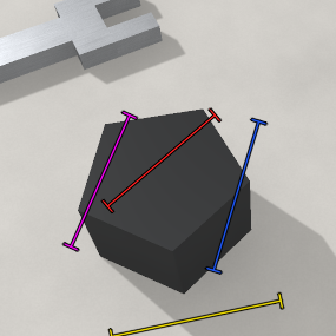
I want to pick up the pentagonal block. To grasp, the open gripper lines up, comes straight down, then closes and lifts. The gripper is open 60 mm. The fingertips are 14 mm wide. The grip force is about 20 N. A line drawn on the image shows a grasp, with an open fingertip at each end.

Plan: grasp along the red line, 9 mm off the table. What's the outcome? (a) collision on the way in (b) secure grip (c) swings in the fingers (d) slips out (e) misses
a
